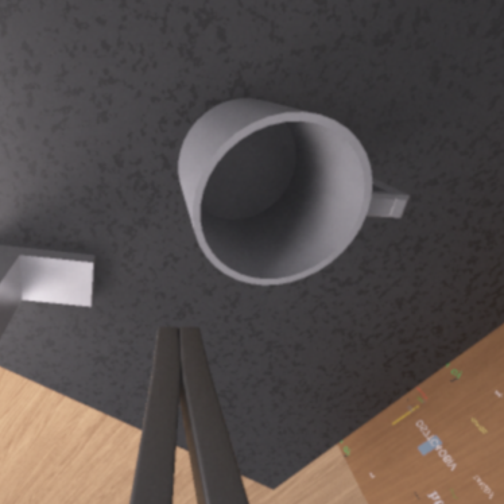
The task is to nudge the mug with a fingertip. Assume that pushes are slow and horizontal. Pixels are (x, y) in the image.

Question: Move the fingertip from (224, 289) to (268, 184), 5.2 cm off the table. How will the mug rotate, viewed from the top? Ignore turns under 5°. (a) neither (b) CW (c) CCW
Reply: a
